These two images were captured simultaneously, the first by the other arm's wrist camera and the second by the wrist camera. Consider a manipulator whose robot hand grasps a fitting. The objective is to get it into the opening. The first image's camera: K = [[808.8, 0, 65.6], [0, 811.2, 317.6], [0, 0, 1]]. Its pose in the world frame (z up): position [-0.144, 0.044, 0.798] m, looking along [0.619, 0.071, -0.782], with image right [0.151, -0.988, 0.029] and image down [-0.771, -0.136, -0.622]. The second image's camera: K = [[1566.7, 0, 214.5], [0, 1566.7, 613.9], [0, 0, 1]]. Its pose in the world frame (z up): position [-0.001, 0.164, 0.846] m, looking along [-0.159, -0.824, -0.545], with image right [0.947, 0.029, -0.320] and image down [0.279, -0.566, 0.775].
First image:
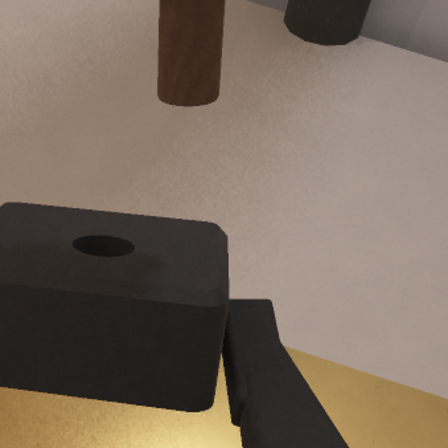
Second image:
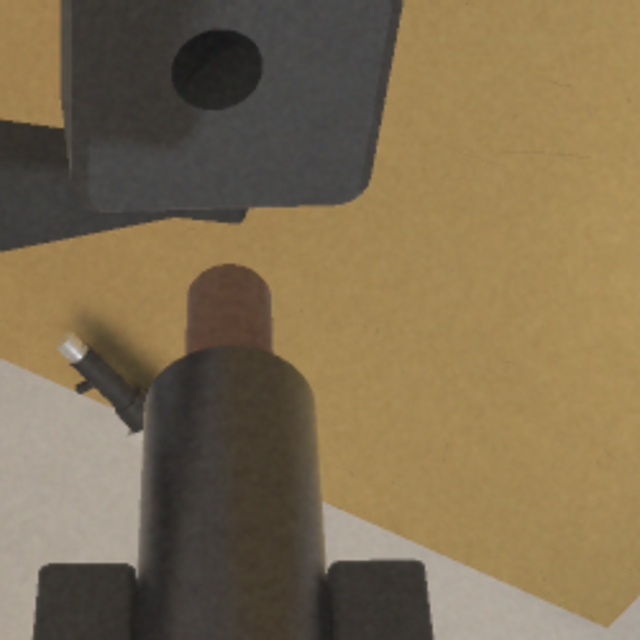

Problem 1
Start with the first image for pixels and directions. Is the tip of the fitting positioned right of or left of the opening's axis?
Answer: right

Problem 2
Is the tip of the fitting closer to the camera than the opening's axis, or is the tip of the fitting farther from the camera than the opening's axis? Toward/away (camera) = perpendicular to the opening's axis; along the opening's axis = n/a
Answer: closer

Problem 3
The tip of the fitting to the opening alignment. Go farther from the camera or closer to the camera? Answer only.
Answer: farther

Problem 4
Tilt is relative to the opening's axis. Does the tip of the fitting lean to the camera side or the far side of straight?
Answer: It leans to the far side, by 8°.

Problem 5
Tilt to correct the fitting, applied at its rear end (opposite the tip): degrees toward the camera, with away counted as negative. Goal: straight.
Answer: -8°

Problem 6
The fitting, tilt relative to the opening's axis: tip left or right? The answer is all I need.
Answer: right

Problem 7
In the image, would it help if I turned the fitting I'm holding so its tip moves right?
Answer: No
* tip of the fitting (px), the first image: [187, 97]
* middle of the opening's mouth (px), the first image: [103, 245]
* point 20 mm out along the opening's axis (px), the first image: [112, 127]
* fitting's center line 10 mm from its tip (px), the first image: [190, 29]
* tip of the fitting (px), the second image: [228, 296]
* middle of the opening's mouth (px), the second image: [217, 70]
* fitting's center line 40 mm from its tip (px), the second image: [231, 557]
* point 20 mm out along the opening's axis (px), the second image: [242, 179]
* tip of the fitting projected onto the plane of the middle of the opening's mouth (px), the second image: [198, 153]
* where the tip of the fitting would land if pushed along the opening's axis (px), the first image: [169, 255]

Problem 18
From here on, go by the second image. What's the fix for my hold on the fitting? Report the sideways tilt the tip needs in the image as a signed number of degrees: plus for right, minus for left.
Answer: -7°
